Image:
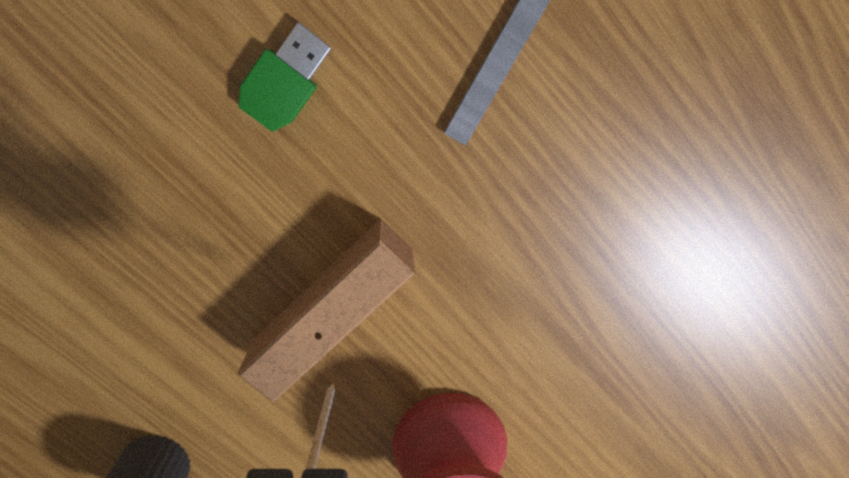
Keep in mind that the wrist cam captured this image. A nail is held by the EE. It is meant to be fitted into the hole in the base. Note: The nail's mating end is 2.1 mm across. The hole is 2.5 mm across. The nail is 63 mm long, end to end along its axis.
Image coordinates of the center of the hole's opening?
x=317, y=336
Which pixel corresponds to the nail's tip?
x=332, y=384
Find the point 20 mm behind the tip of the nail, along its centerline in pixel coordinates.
x=320, y=428
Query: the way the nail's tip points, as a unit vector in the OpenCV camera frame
[0.00, -0.32, 0.95]
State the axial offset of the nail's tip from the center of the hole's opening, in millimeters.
24
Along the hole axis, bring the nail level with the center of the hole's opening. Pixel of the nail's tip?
x=339, y=343
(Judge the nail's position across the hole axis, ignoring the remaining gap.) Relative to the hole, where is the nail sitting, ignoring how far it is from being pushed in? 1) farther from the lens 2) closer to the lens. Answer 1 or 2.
1
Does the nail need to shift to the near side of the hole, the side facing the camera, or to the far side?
near
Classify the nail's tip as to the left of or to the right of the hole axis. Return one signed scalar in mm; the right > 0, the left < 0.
7
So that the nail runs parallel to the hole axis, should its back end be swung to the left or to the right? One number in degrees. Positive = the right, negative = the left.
3
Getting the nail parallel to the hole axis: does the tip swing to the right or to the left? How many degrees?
3° left
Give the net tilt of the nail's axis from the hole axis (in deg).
3
